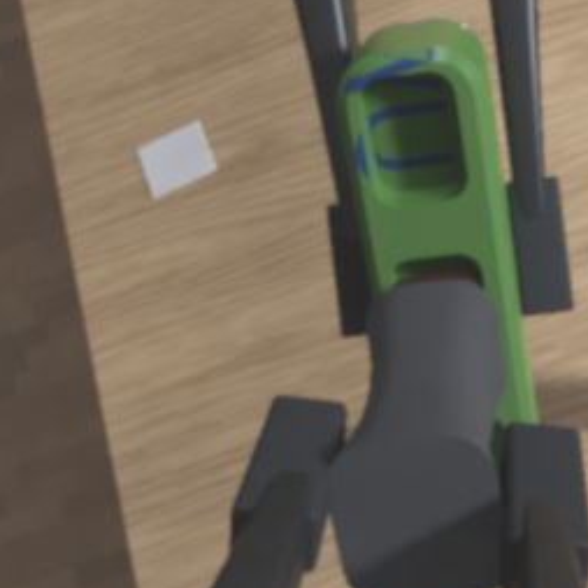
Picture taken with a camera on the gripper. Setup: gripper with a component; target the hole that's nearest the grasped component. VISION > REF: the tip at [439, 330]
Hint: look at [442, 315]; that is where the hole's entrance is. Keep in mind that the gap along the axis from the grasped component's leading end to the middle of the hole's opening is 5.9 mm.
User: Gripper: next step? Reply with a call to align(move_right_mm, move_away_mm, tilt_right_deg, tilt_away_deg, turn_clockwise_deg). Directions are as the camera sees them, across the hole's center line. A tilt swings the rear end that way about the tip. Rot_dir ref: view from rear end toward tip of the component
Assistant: align(0.2, 0.0, 0, 0, 0)
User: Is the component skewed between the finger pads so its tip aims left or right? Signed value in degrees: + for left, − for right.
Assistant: 0
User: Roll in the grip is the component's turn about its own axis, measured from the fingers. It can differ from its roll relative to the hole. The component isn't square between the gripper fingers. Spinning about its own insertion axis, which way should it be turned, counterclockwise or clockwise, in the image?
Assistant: clockwise
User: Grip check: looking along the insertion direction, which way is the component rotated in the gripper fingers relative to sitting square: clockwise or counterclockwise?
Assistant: Counterclockwise
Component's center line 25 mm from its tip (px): [431, 405]
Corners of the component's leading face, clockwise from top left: [386, 280], [473, 269], [490, 377], [406, 387]
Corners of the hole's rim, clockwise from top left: [385, 262], [479, 250], [497, 366], [407, 376]
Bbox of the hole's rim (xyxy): [385, 250, 497, 376]
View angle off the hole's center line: 25°
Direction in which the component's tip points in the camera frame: [0.02, -0.37, 0.93]
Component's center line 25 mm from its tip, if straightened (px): [430, 404]
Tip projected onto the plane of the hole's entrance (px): [441, 315]
